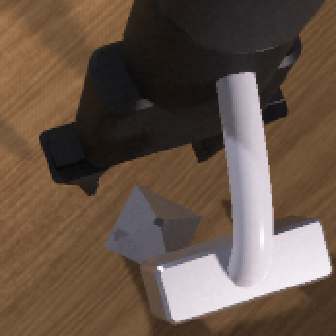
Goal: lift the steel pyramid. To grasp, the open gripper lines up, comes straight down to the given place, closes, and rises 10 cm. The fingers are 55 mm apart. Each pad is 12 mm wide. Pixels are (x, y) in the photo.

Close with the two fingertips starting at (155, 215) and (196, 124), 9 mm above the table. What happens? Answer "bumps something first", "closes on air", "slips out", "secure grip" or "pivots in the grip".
bumps something first
